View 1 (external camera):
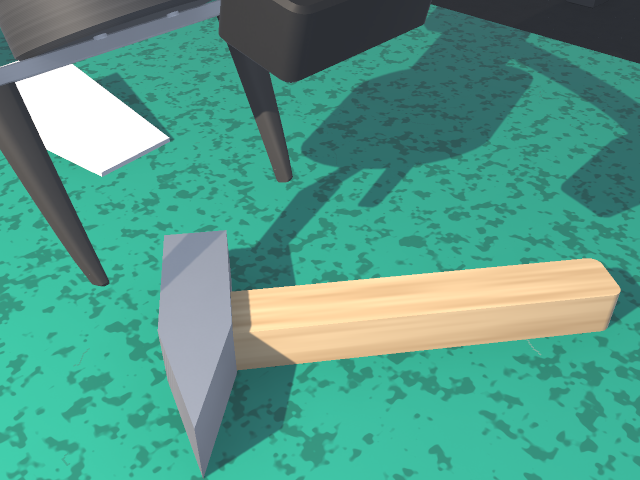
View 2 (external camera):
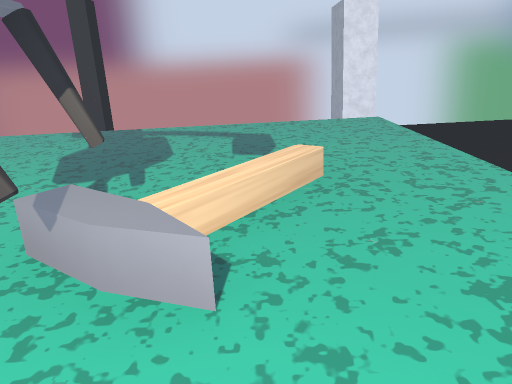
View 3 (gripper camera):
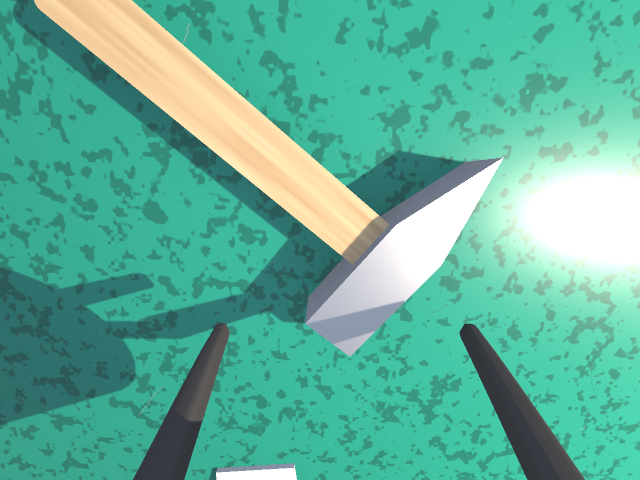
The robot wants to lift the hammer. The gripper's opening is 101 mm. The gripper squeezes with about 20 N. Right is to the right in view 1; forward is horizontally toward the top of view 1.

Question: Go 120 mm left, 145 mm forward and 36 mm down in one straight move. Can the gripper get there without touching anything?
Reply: No
